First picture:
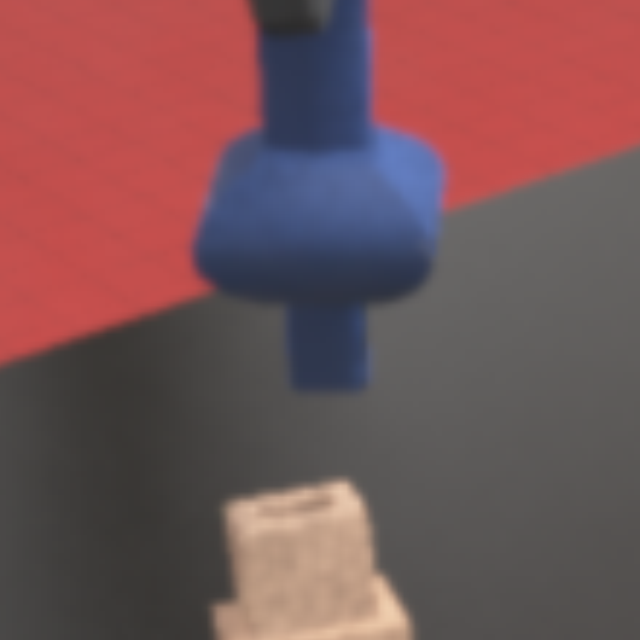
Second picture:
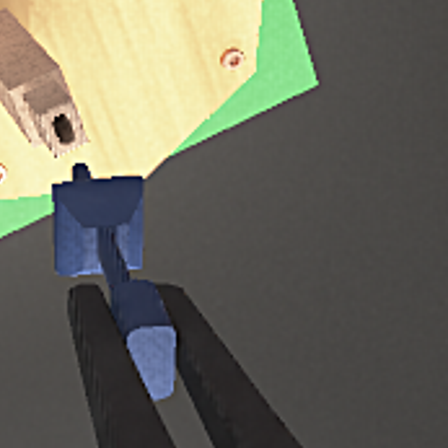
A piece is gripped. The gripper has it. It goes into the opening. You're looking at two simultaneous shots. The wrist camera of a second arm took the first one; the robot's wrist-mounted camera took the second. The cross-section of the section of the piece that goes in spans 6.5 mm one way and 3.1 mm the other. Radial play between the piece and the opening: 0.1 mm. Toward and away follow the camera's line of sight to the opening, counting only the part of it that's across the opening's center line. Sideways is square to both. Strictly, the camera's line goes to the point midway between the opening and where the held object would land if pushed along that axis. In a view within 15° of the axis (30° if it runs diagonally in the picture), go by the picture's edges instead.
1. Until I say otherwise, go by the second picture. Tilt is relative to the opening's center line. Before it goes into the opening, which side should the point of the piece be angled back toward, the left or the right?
It should be angled back toward the left.
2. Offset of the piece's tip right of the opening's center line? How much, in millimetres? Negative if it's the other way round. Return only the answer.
-3.2
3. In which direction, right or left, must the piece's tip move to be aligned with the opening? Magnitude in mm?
3.2 mm right
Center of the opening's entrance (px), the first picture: (294, 505)
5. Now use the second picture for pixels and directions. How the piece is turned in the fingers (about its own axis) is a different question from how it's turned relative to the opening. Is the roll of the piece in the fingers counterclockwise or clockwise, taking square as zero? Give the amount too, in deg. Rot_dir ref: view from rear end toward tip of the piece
7° counterclockwise
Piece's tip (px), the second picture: (79, 176)
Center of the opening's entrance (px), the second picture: (64, 129)
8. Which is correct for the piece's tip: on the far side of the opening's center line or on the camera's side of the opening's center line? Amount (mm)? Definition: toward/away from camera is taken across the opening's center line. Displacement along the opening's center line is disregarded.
3.2 mm to the far side
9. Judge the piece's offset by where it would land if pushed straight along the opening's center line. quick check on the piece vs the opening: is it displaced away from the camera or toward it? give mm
away from the camera, 3.2 mm
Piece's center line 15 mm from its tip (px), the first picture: (321, 212)
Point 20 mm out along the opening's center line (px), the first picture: (261, 273)
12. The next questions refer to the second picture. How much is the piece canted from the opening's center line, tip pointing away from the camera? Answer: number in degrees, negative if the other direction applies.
-1
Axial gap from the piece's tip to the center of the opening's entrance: 10.7 mm
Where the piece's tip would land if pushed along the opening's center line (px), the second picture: (59, 150)
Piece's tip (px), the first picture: (328, 384)
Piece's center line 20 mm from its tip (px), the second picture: (105, 245)
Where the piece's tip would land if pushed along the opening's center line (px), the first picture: (344, 507)
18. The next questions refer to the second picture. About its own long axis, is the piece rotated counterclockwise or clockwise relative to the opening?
Clockwise
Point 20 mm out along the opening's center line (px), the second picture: (104, 178)
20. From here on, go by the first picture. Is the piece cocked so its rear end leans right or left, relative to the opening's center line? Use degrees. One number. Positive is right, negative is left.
4
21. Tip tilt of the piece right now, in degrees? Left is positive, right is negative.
+4°
